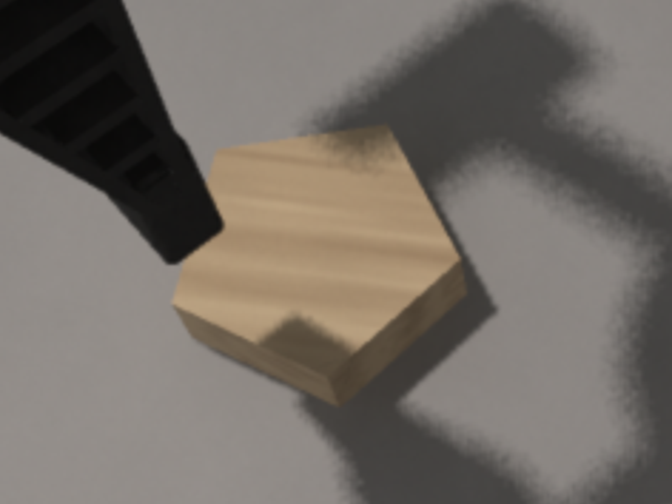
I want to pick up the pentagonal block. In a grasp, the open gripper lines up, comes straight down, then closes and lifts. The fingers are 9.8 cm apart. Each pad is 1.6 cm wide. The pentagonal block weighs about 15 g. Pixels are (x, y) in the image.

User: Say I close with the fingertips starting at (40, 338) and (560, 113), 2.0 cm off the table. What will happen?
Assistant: The fingers miss it, and close on air.
